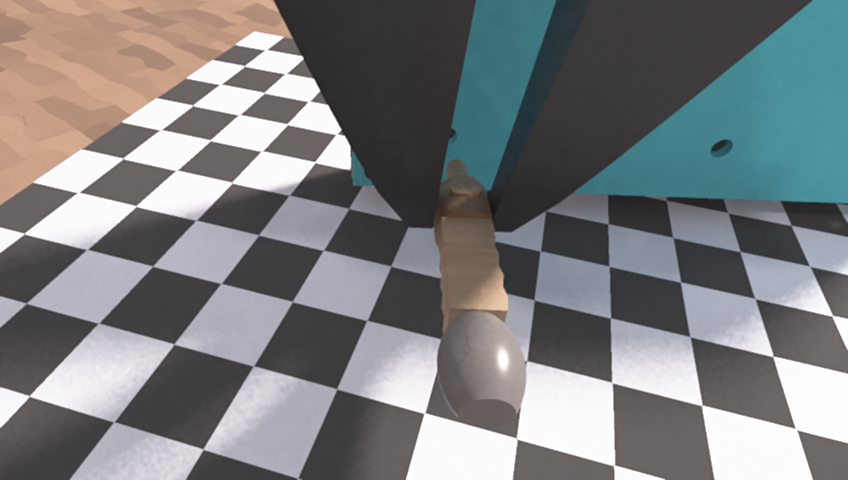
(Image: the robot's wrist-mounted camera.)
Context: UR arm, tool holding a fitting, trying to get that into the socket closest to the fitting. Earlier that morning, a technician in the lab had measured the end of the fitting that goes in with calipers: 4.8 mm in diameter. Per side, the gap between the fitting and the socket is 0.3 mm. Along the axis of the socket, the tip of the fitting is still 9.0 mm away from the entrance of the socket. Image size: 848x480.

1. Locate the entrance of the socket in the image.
x=445, y=136
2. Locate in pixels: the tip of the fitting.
x=456, y=167
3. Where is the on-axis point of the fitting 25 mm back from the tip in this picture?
x=463, y=229
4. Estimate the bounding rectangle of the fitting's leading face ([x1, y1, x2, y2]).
[445, 158, 466, 176]
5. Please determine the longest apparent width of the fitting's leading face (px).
20 px
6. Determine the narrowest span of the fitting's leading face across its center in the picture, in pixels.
18 px
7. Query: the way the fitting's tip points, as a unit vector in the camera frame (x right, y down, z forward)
[-0.01, -0.60, 0.80]
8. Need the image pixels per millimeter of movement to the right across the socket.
4.1
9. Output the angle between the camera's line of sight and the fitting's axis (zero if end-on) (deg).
28.8 deg
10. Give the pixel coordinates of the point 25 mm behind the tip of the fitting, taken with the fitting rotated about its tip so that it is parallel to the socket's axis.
x=466, y=239
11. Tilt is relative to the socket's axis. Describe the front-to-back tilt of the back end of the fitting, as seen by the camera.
Leaning toward the camera
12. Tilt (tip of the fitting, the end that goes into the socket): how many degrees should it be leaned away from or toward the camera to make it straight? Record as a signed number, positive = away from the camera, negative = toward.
-5.8°
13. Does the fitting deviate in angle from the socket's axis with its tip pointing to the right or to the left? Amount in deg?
Right, 0.5 deg
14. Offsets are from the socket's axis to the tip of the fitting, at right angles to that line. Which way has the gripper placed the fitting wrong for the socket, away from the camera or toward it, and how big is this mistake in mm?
Away from the camera, 3.2 mm.
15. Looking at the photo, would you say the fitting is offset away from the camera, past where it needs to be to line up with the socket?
Yes
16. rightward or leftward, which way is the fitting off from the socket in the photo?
rightward
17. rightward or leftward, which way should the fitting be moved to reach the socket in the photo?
leftward
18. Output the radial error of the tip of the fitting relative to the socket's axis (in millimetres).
3.5 mm
